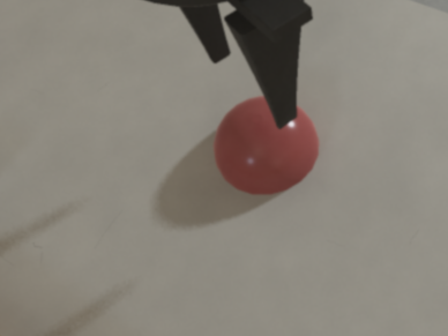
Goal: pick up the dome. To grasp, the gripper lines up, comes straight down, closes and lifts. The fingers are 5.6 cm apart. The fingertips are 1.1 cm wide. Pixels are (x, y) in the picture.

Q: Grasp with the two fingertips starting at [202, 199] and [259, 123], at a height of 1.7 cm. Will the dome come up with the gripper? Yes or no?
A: No
